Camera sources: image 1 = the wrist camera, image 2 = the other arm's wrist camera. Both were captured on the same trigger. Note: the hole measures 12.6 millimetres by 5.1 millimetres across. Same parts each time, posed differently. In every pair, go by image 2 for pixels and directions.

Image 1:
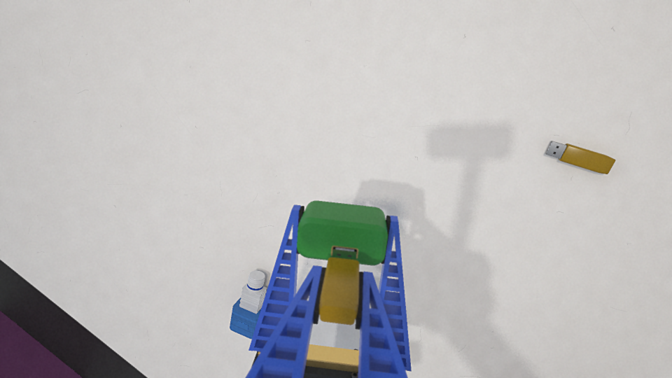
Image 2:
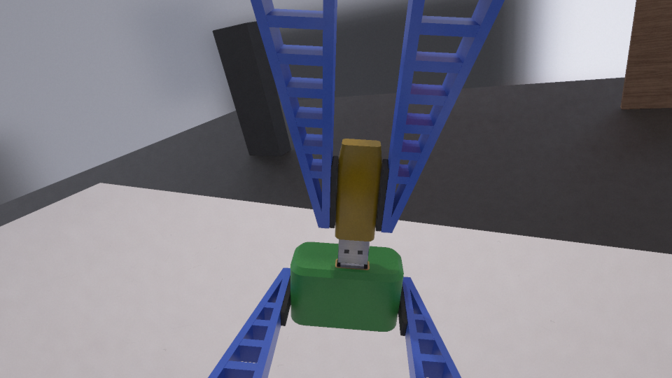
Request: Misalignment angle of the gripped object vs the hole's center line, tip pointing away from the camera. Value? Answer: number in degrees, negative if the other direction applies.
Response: 0
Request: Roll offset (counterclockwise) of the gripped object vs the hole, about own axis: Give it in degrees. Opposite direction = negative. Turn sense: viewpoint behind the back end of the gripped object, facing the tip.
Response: 0
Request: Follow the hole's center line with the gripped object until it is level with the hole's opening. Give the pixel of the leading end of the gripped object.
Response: [352, 264]
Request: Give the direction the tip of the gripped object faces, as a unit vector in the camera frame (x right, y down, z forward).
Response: [-0.04, 0.91, 0.42]

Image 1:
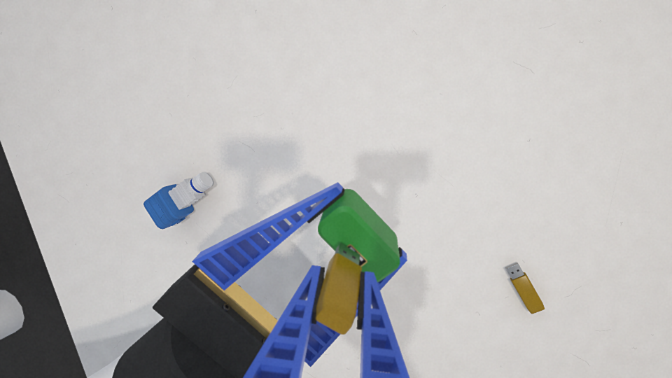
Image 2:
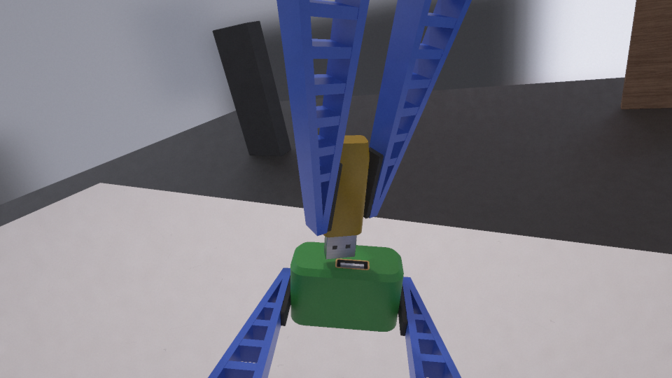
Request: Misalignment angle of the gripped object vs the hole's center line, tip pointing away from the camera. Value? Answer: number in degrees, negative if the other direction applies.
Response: 4
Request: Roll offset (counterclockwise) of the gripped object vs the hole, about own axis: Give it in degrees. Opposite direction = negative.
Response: 16
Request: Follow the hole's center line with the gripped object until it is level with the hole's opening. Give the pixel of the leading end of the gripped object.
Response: [339, 262]
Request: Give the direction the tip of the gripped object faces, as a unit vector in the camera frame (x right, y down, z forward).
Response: [-0.05, 0.87, 0.48]

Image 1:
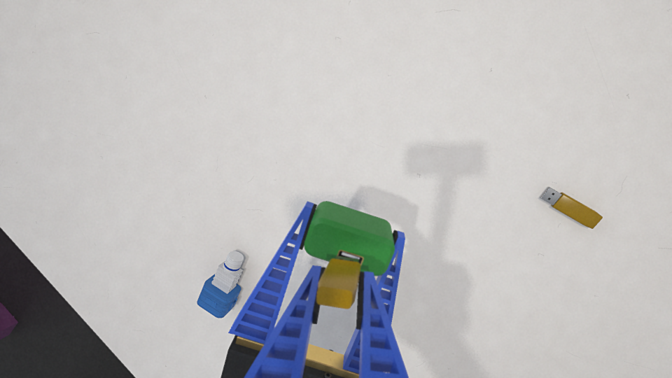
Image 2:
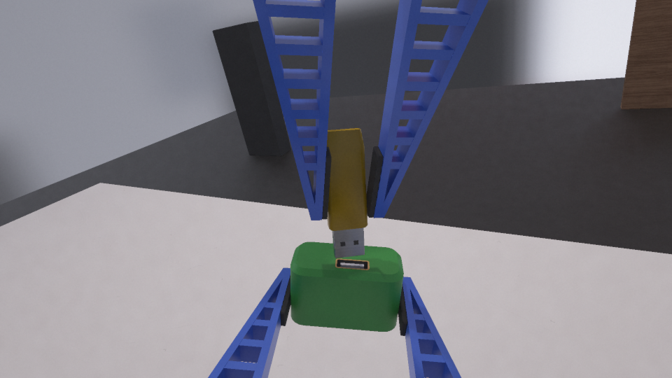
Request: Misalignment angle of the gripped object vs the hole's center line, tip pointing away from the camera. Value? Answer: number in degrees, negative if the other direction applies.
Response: -11
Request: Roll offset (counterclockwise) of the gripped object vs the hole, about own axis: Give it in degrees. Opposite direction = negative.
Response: 12
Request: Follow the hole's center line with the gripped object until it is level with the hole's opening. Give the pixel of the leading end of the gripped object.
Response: [348, 263]
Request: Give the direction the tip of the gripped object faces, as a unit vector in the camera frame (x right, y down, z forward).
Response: [0.06, 0.97, 0.23]

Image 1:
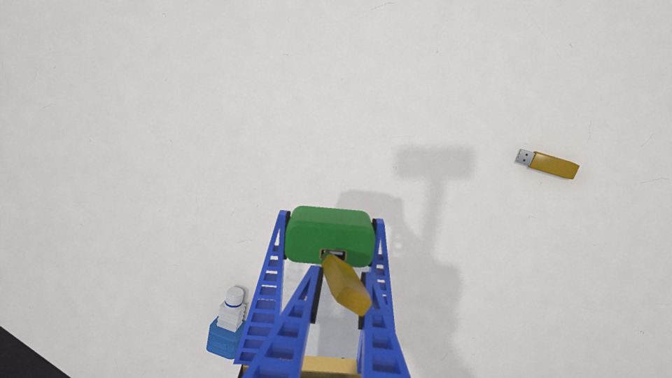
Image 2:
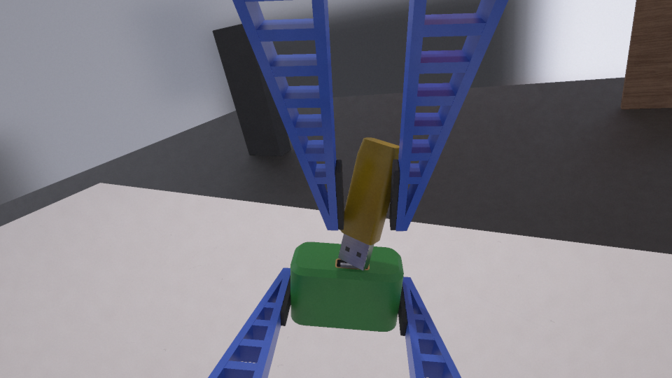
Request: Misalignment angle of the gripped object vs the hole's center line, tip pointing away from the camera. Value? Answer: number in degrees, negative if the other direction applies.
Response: -8
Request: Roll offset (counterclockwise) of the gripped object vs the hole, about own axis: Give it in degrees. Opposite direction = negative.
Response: -30
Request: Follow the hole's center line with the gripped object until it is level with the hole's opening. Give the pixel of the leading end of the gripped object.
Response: [352, 266]
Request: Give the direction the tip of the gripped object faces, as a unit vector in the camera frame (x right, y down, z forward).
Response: [-0.20, 0.93, 0.30]
